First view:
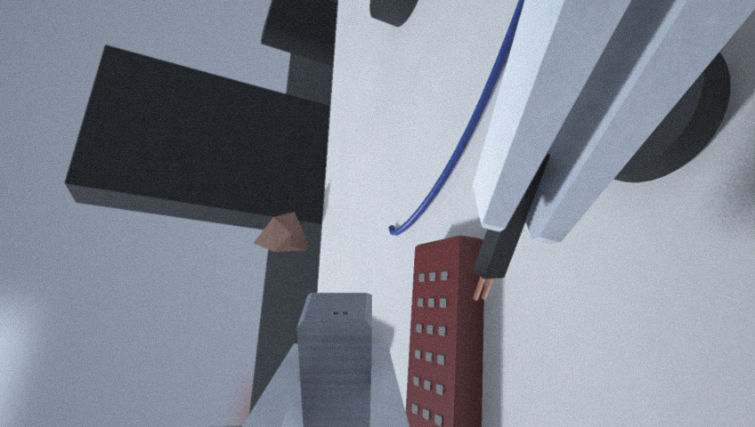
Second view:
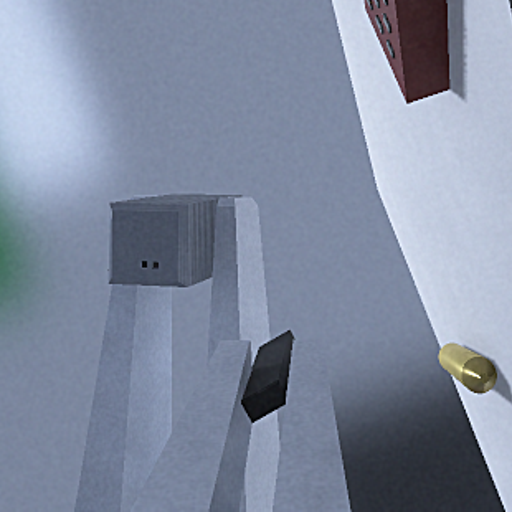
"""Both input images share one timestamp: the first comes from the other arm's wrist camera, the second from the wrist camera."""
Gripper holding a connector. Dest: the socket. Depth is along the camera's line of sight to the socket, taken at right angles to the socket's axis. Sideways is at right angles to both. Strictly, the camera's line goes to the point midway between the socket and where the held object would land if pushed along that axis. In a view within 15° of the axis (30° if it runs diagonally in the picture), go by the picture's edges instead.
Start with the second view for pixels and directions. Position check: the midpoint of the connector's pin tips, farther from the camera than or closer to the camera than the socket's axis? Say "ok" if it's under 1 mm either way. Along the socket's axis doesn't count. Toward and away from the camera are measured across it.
closer
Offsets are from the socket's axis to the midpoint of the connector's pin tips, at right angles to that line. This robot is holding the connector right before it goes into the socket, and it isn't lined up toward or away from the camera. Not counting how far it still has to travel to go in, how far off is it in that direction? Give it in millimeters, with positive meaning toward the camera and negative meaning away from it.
+23 mm
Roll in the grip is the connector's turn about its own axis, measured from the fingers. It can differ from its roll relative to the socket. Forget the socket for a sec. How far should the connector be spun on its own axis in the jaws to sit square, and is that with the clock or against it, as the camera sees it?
29 degrees with the clock
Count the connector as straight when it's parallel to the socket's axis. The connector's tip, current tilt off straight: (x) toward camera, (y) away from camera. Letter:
y
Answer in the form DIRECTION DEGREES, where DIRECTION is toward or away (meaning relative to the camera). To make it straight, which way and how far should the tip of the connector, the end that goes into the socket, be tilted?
toward 12
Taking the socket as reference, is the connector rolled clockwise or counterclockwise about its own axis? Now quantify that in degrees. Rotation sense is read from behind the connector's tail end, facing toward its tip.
counterclockwise, 29°
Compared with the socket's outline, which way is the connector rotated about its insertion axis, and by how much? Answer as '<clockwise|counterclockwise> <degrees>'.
counterclockwise 29
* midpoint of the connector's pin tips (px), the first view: [479, 299]
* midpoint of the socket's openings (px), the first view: [340, 313]
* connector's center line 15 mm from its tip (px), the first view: [502, 236]
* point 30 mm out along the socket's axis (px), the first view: [337, 194]
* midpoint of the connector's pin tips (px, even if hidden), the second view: [282, 337]
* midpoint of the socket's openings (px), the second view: [149, 265]
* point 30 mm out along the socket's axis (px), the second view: [63, 292]
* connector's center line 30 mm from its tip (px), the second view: [267, 393]
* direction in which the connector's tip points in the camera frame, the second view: [-0.02, 0.01, 1.00]
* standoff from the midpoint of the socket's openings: 9 mm
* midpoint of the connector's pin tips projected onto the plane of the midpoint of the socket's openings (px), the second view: [297, 325]
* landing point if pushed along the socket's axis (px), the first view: [476, 337]
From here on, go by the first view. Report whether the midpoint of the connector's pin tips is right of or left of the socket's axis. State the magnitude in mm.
right, 32 mm
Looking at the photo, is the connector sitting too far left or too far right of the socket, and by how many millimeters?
Too far right, 32 mm
